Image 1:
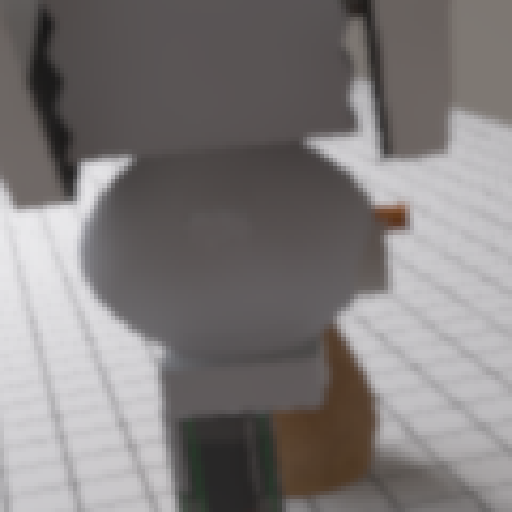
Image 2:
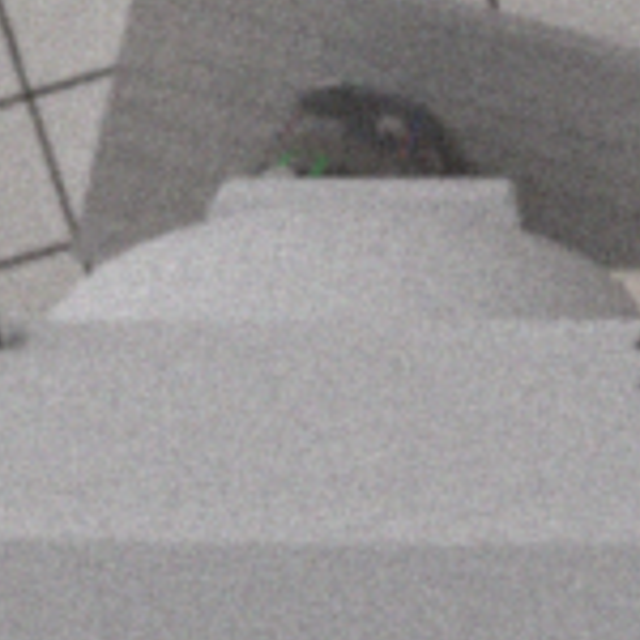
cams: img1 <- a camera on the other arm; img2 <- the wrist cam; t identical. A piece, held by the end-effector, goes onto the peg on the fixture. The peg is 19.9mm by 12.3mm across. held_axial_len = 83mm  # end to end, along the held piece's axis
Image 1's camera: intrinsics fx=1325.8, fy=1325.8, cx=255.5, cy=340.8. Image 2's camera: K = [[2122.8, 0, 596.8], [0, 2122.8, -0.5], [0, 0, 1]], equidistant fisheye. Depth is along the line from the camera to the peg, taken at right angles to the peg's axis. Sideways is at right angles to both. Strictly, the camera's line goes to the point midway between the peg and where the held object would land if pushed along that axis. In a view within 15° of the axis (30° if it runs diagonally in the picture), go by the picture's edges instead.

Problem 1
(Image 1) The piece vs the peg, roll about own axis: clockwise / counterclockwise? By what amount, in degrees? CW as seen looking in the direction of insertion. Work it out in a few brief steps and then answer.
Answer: Across its leading end, its midline runs from [169, 398] to [325, 385]
Matched to the peg, that would run from [174, 391] to [322, 393]
So it's rolled about 16° counterclockwise
=> counterclockwise, 16°
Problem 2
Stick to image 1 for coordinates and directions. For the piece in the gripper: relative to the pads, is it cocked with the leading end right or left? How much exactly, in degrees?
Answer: left, 2°
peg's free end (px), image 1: [215, 404]
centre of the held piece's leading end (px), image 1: [247, 392]
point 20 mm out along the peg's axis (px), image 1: [199, 294]
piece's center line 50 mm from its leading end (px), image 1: [212, 102]
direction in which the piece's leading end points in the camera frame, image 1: [0.11, 0.94, 0.31]
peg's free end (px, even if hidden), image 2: [310, 276]
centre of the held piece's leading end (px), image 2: [370, 283]
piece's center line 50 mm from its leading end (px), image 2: [321, 477]
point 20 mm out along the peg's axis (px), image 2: [284, 340]
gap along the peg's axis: 1.8 mm
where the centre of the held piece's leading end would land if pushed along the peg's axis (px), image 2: [372, 277]
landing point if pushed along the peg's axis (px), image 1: [248, 401]
